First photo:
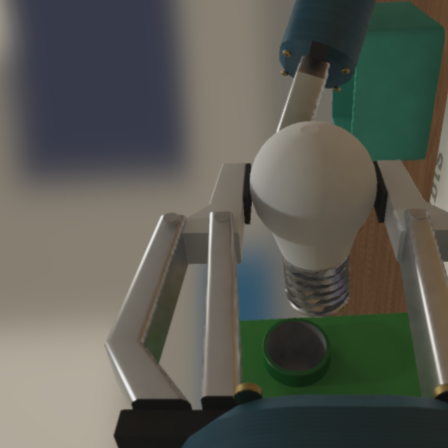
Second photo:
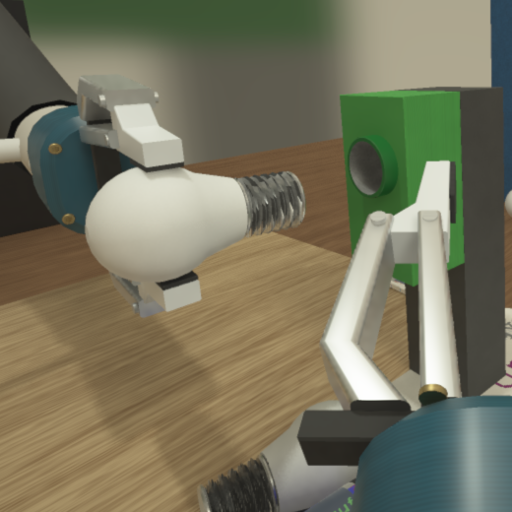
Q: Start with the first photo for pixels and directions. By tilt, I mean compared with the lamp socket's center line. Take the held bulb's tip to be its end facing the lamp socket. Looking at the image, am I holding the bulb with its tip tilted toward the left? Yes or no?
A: No
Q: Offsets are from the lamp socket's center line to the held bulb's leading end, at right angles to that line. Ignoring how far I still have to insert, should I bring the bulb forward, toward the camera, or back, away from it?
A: I should bring it back.
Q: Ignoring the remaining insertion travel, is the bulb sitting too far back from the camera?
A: No.
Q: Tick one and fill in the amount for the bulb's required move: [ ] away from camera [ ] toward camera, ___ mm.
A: Away from camera, 3.6 mm
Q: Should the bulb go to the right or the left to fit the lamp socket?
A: It should go to the left.
